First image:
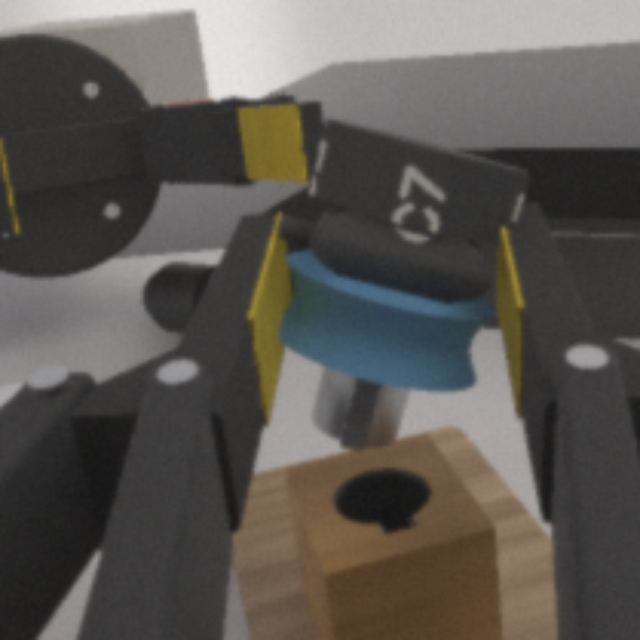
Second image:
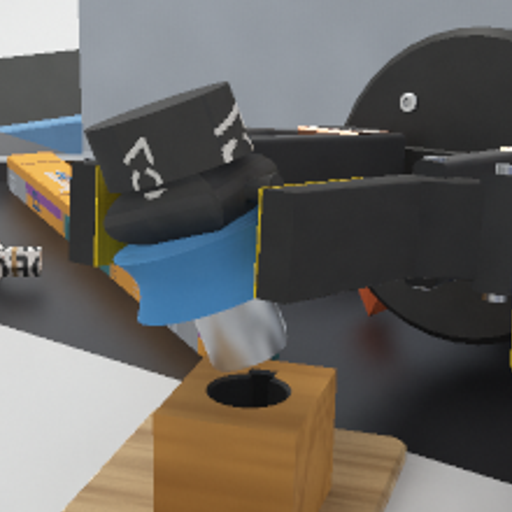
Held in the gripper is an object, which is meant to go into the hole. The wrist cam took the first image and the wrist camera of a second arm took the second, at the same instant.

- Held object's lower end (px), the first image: (353, 428)
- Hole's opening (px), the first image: (381, 495)
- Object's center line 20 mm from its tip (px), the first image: (383, 315)
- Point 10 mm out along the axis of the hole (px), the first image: (375, 441)
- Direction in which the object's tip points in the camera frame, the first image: [-0.25, 0.95, 0.20]
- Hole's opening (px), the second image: (248, 390)
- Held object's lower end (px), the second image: (251, 354)
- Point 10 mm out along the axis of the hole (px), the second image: (249, 341)
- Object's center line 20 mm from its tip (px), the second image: (211, 254)
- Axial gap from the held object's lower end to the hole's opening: 9.9 mm
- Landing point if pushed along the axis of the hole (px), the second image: (250, 403)
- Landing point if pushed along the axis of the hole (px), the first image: (359, 480)
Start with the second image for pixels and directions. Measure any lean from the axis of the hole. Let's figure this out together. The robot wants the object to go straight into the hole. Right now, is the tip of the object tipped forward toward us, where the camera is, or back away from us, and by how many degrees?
Forward toward us, 4 degrees.
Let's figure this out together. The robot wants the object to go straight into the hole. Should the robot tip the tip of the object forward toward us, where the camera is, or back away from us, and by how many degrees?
Back away from us, 4 degrees.
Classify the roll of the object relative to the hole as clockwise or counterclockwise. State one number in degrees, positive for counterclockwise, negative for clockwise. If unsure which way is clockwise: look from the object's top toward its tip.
-19
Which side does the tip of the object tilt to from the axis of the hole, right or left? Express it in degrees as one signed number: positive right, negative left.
22
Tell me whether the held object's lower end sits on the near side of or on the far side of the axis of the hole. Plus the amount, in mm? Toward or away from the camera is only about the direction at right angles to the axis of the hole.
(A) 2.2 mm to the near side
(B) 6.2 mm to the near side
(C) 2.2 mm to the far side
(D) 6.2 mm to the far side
B
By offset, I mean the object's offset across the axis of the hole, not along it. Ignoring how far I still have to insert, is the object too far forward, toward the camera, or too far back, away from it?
It's too far forward.
